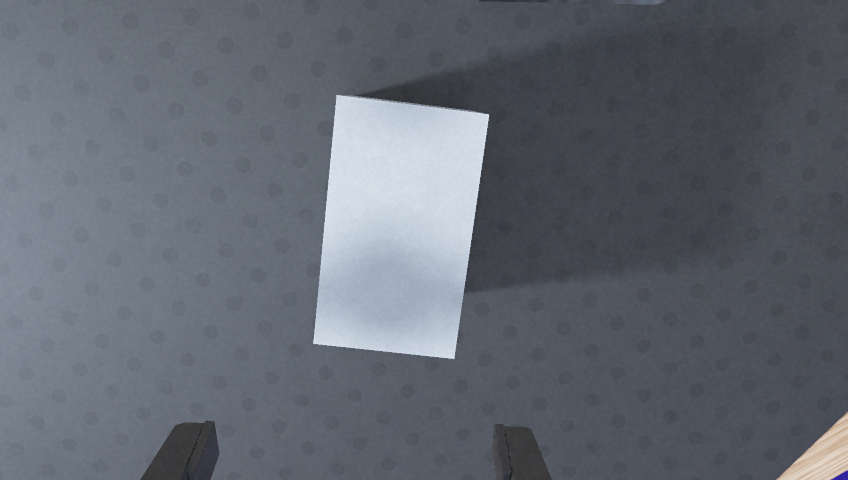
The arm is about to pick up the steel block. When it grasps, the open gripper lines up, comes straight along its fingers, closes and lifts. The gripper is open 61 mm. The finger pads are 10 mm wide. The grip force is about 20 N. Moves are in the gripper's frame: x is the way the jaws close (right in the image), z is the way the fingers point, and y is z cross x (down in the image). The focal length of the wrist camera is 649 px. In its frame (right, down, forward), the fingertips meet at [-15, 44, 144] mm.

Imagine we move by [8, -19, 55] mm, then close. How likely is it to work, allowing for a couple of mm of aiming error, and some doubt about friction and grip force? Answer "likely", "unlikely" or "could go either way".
could go either way

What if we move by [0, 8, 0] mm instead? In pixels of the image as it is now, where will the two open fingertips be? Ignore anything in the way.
[223, 462] and [491, 465]

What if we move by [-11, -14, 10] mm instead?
[171, 355] and [442, 359]
